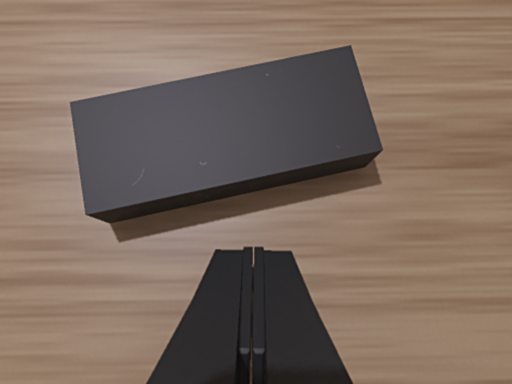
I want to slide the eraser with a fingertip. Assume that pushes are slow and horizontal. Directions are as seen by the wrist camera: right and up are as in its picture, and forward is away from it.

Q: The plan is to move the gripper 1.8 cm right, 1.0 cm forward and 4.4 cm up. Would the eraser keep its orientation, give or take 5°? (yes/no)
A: no
